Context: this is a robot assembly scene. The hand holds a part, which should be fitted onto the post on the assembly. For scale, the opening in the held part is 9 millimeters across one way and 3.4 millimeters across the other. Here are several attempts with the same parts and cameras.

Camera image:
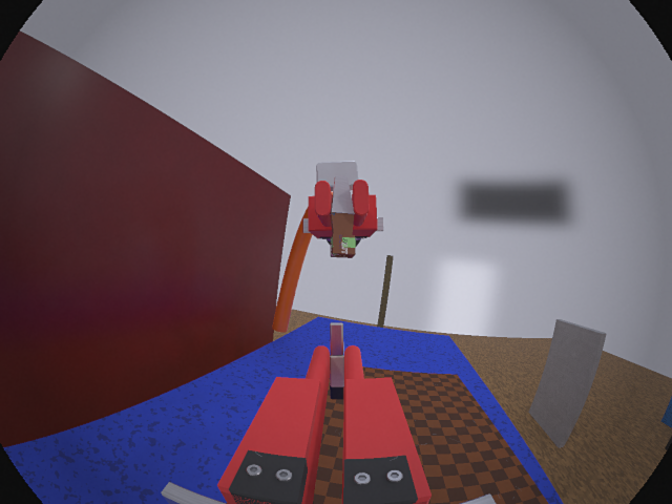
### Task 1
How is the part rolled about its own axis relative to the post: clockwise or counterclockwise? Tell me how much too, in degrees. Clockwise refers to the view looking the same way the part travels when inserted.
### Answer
Counterclockwise, 14 degrees
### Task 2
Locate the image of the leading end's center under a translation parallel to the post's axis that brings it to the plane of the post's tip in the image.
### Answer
(344, 323)
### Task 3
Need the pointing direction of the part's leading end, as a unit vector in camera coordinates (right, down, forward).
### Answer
[0.01, 0.95, -0.30]

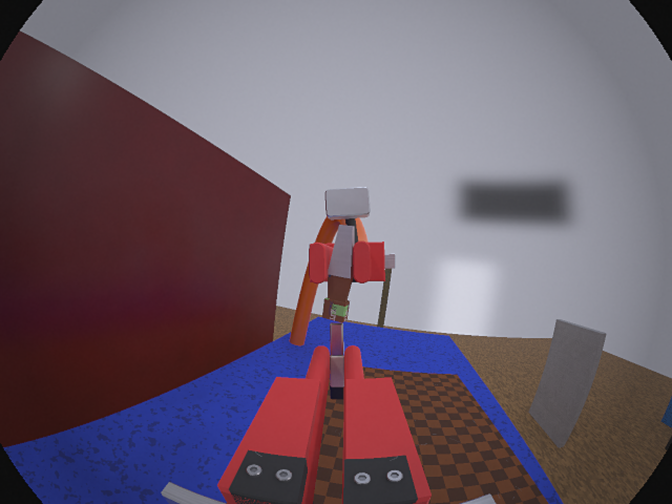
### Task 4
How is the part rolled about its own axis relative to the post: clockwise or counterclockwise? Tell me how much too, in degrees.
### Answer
Clockwise, 20 degrees
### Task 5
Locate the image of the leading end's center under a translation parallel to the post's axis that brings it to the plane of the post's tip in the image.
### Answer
(334, 322)
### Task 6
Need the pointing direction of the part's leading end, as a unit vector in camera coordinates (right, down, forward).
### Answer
[-0.13, 0.99, 0.07]

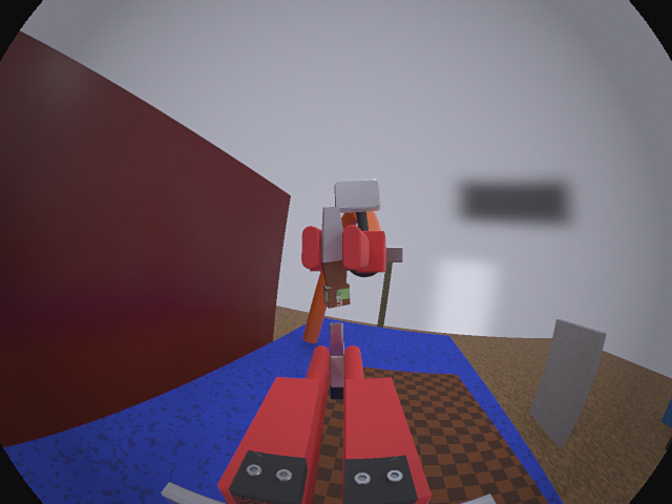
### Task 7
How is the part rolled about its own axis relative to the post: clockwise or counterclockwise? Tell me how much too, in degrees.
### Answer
Counterclockwise, 20 degrees
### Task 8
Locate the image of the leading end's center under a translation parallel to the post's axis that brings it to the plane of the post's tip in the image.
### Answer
(337, 323)
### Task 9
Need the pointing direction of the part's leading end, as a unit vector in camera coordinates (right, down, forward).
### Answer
[0.06, 0.98, 0.18]

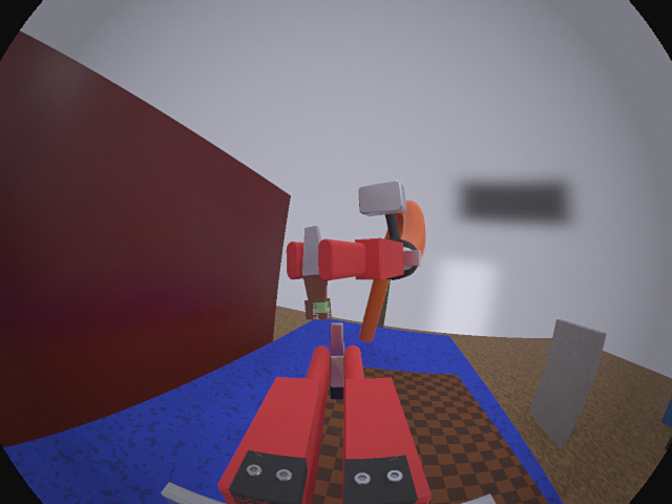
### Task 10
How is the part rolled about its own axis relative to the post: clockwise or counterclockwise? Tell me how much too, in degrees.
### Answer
Clockwise, 20 degrees
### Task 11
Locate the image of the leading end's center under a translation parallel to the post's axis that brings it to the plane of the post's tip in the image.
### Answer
(319, 323)
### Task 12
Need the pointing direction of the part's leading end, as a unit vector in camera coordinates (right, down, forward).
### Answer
[0.09, 0.99, -0.13]

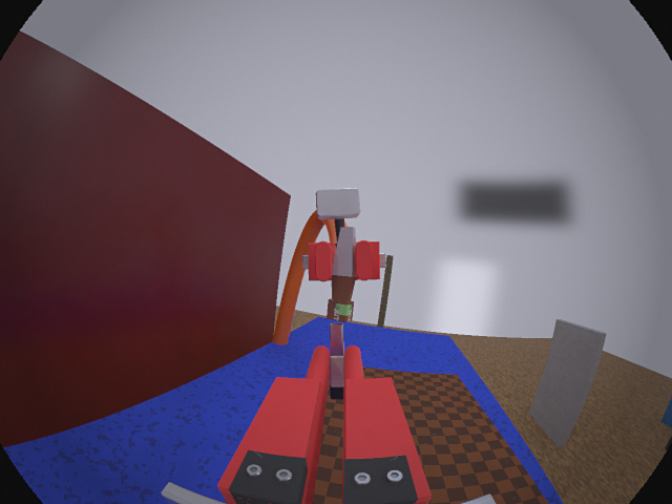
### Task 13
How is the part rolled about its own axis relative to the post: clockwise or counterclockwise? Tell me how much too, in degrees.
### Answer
Clockwise, 29 degrees
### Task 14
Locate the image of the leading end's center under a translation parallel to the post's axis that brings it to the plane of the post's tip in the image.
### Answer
(339, 323)
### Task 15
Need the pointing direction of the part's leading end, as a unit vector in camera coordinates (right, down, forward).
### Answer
[-0.10, 0.99, -0.10]

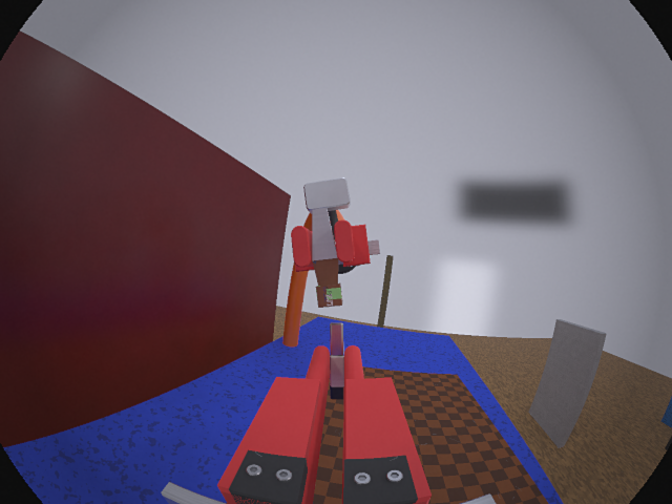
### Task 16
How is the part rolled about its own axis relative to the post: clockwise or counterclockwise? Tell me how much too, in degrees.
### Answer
Clockwise, 2 degrees
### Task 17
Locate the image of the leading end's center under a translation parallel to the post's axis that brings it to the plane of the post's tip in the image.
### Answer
(331, 325)
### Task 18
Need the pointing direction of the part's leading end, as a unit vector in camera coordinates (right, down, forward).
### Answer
[0.11, 0.99, -0.05]

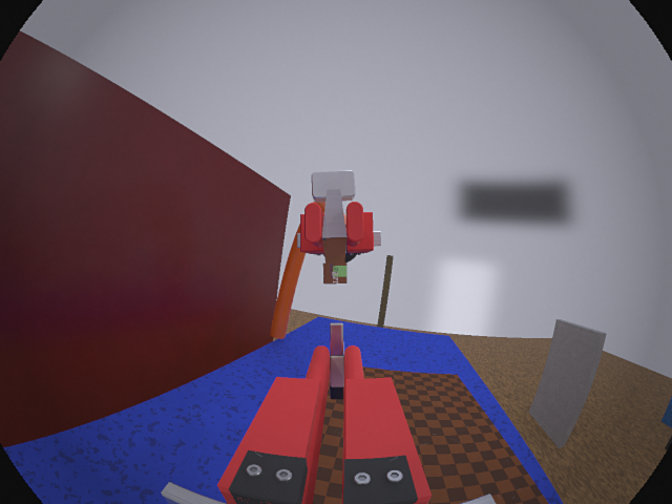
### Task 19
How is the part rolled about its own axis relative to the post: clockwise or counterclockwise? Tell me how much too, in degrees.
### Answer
0 degrees
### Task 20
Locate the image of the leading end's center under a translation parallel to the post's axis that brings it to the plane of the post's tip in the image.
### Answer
(336, 323)
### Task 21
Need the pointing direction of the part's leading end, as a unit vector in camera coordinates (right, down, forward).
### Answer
[0.02, 1.00, -0.04]

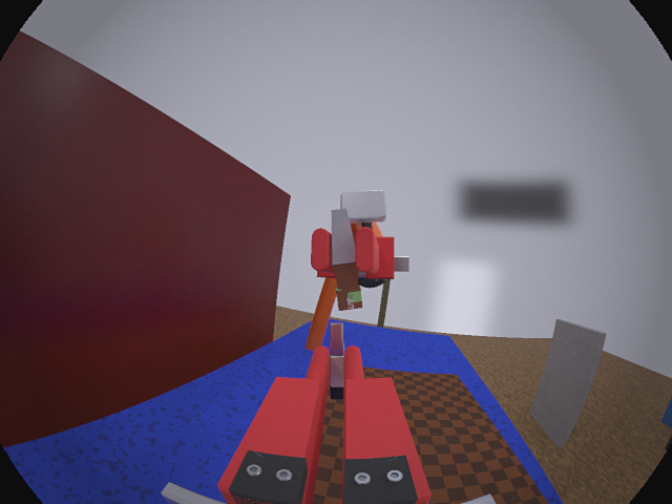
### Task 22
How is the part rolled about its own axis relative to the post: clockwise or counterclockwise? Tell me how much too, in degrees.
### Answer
Counterclockwise, 5 degrees
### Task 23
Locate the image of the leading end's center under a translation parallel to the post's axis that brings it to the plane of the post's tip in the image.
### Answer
(350, 324)
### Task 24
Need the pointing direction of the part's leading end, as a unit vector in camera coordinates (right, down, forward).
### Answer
[0.12, 0.99, 0.12]
